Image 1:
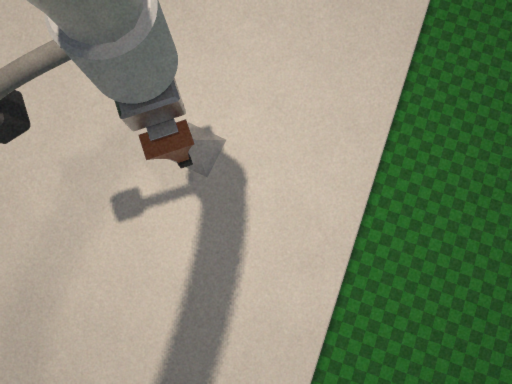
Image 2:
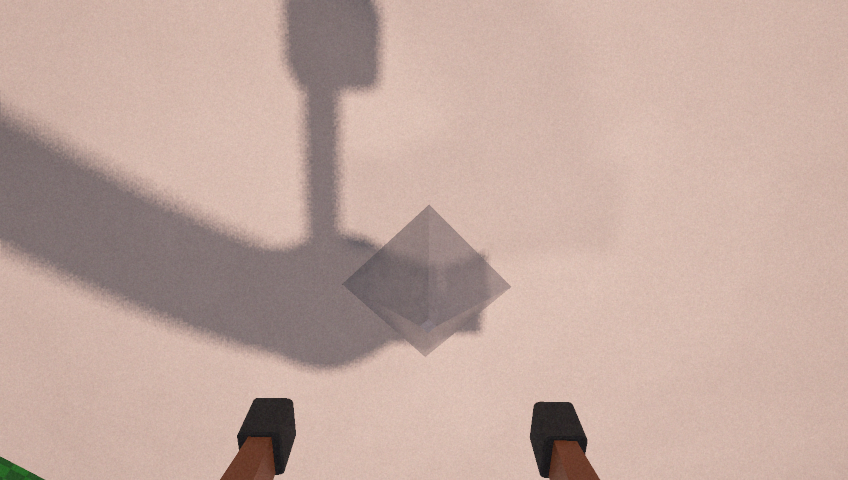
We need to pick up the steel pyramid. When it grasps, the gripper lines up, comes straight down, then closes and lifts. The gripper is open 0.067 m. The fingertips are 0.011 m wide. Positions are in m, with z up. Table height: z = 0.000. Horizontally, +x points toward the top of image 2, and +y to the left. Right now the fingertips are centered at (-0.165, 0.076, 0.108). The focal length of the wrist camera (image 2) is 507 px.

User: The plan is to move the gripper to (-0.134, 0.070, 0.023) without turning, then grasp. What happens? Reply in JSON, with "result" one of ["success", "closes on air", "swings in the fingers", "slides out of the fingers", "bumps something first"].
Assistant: {"result": "closes on air"}

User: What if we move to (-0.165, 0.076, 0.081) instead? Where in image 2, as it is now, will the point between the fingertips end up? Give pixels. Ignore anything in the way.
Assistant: (414, 362)

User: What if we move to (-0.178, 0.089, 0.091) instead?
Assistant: (373, 415)

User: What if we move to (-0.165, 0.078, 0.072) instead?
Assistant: (410, 346)
